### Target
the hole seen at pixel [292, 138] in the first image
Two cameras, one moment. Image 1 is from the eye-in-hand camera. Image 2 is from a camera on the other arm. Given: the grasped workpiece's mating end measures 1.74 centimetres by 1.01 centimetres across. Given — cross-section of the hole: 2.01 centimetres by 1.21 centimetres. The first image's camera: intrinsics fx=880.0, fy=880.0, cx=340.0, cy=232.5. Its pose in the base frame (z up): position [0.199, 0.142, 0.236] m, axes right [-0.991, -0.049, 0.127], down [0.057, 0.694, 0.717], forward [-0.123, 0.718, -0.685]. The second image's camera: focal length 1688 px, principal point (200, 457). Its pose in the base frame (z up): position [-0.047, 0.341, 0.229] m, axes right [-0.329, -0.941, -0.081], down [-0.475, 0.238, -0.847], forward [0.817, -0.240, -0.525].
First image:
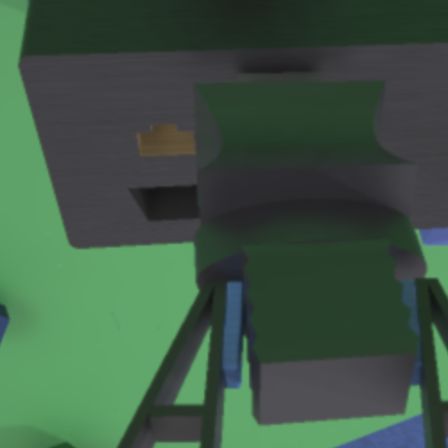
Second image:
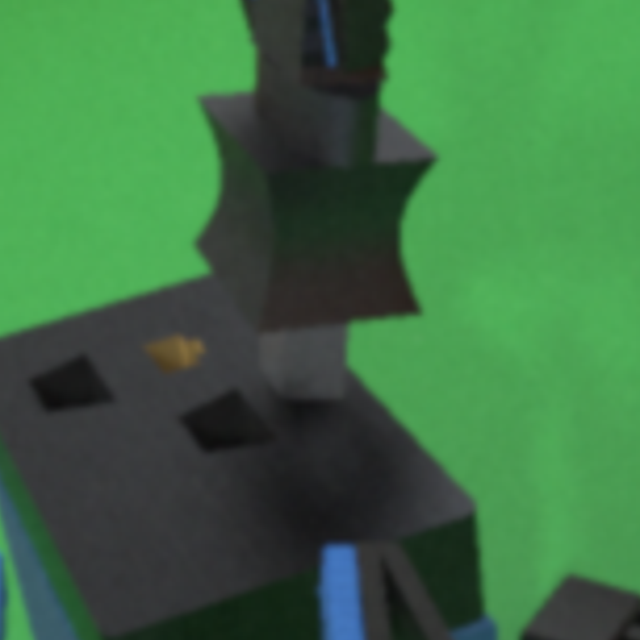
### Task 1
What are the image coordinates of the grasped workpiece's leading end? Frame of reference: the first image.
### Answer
(278, 93)

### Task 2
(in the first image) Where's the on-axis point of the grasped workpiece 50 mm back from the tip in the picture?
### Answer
(309, 252)

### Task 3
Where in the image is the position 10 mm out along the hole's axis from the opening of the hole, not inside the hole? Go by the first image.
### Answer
(297, 171)

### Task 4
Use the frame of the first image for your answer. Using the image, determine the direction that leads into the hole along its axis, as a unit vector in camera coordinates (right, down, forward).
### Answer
[-0.12, -0.77, 0.63]

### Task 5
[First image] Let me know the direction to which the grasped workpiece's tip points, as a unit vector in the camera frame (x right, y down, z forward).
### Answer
[-0.15, -0.64, 0.75]

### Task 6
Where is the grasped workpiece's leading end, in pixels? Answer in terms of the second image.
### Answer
(297, 379)

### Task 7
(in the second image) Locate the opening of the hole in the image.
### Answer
(223, 424)

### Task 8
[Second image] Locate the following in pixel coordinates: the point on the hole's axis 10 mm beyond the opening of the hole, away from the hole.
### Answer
(214, 373)

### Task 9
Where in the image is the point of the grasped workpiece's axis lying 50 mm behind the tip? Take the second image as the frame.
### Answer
(314, 96)

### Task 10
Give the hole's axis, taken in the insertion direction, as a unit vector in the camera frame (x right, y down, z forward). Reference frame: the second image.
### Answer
[0.16, 0.83, 0.54]

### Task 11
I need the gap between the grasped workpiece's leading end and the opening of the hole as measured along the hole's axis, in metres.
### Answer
0.0019 m

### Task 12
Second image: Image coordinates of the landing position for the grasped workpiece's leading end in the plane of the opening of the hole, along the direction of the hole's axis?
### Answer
(298, 388)

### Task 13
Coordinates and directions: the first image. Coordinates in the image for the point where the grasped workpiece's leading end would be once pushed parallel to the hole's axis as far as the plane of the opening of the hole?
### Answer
(277, 87)

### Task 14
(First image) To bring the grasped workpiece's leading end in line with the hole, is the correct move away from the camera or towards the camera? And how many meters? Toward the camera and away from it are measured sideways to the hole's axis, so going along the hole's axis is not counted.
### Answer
Away, 0.0152 m

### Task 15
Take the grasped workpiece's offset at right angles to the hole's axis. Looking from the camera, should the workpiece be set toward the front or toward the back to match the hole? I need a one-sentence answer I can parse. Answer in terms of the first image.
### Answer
It should be set toward the back.

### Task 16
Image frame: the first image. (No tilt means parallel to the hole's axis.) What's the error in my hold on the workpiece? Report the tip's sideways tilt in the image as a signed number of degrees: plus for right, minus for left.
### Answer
-2°

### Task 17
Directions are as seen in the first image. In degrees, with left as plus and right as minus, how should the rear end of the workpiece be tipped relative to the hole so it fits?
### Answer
+2°

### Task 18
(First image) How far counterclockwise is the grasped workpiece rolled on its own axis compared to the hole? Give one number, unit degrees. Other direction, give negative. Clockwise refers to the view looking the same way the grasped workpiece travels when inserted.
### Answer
-2

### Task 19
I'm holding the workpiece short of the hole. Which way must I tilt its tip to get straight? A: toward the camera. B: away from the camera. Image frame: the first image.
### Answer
A

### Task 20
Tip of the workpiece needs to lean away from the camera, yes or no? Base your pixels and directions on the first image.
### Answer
No

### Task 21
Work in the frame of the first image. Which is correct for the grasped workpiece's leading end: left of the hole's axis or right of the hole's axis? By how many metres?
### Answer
Left, 0.0019 m
